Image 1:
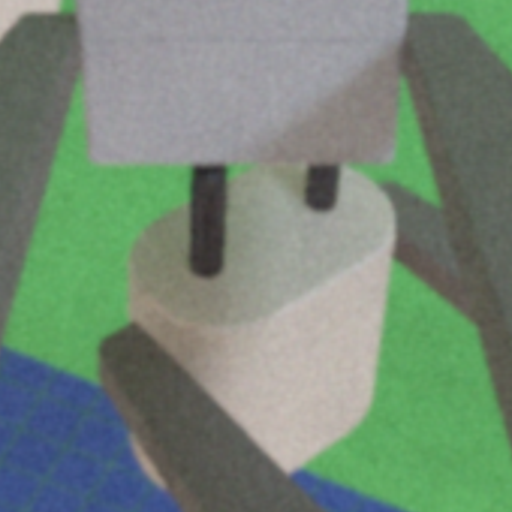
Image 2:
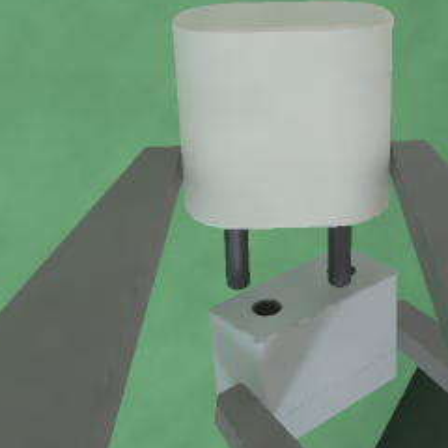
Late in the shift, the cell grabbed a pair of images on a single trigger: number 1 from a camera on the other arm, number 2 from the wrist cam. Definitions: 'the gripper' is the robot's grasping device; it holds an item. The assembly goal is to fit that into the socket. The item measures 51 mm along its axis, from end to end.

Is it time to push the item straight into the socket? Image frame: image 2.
Not yet. Roll the item 40 degrees counterclockwise, as seen from its back end. Shift the item 3.1 mm right and 2.0 mm away from the camera. Then guide it straight in.
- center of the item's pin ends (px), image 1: [271, 133]
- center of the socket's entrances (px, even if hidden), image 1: [241, 120]
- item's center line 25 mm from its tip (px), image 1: [262, 280]
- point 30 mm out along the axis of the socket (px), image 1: [241, 297]
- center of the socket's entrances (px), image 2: [305, 288]
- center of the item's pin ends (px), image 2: [289, 284]
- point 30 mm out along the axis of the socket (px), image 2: [298, 142]
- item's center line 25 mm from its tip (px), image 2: [286, 160]
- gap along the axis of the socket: 2.3 mm
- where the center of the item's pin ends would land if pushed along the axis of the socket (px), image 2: [289, 294]
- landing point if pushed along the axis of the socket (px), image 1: [271, 118]
